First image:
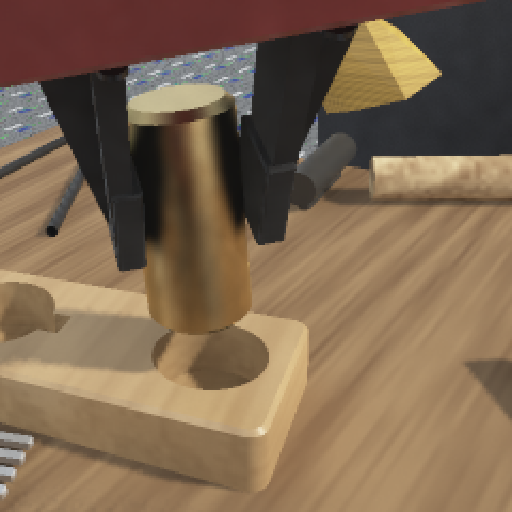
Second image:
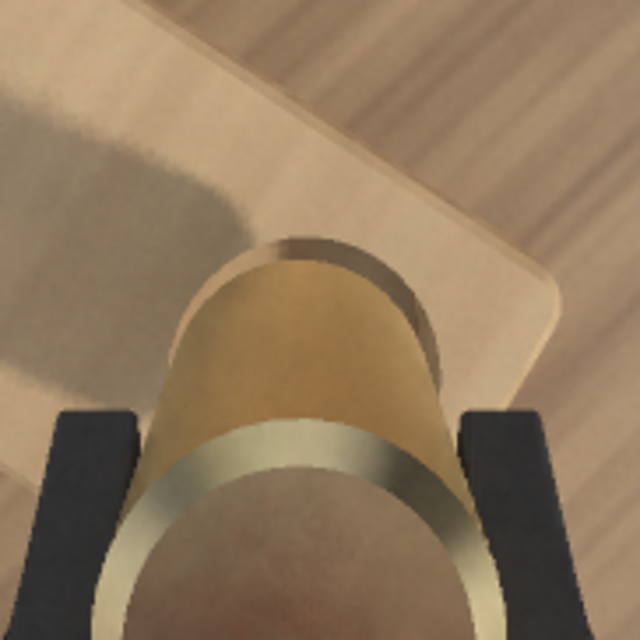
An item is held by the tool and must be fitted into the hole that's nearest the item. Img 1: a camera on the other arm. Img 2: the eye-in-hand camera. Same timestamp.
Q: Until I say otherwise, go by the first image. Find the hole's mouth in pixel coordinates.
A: (209, 354)
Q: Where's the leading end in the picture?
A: (200, 310)
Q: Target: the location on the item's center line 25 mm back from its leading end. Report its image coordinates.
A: (189, 215)
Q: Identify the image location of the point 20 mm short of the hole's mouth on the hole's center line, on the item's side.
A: (207, 281)
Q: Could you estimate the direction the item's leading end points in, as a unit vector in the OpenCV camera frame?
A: [0.16, 0.91, 0.39]
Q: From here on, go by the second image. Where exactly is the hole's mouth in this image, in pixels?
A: (305, 378)
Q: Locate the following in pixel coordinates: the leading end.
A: (298, 389)
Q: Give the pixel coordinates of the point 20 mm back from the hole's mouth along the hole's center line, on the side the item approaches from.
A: (320, 445)
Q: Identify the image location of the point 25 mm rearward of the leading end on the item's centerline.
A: (298, 482)
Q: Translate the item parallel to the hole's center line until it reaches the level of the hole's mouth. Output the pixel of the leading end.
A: (292, 356)
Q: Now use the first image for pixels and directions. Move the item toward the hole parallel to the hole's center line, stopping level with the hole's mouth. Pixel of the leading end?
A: (201, 349)
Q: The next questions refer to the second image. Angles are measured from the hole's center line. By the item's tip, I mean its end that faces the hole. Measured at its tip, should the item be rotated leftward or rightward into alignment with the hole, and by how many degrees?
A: Leftward, 3°
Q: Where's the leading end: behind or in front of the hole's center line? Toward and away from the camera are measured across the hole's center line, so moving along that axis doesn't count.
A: in front
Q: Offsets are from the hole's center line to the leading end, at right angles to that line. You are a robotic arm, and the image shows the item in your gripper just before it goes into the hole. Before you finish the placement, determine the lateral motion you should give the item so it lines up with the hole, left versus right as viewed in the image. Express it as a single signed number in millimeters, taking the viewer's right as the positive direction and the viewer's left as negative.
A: +1 mm
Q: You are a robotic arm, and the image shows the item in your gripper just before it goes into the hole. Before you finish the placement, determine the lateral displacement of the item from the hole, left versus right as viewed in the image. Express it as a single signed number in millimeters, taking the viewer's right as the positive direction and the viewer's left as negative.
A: -1 mm
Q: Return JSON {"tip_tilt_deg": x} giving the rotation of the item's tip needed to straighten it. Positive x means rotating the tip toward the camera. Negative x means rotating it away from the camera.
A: {"tip_tilt_deg": 2}
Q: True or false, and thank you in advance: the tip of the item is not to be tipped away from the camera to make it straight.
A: True
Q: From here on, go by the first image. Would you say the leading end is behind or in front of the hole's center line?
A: behind
